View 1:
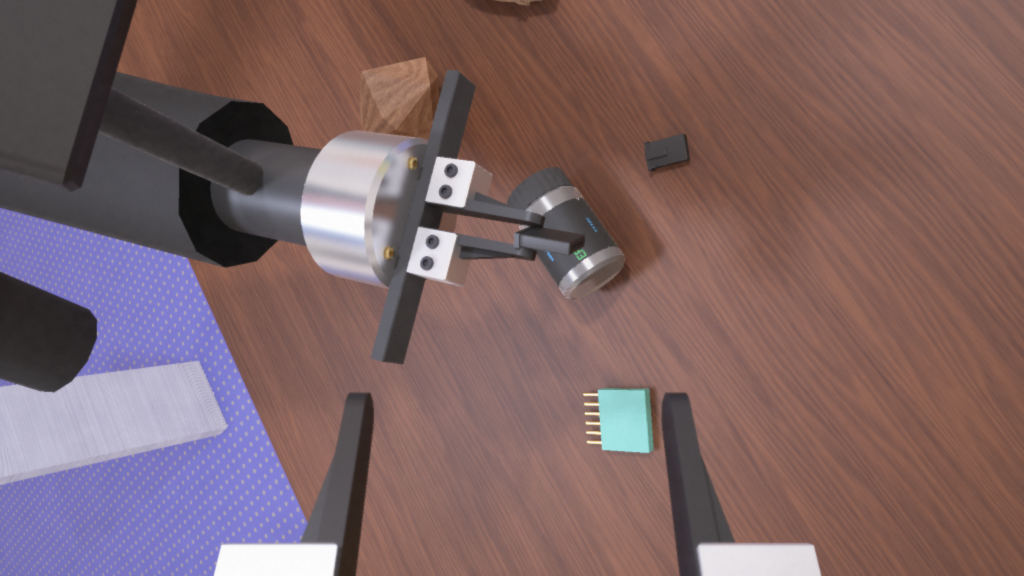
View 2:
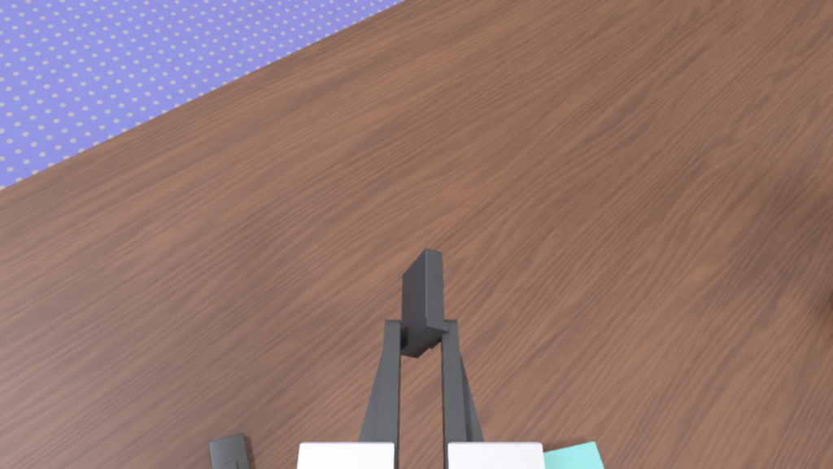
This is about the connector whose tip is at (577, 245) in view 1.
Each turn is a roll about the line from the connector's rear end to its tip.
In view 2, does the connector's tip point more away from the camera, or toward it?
Away

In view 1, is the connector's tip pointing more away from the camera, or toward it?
Toward

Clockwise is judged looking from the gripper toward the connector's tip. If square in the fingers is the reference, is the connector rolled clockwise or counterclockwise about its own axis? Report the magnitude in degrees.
Clockwise, 26°

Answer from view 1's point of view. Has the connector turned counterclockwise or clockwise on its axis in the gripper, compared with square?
Counterclockwise

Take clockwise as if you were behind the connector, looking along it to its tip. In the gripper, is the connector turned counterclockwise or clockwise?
Clockwise
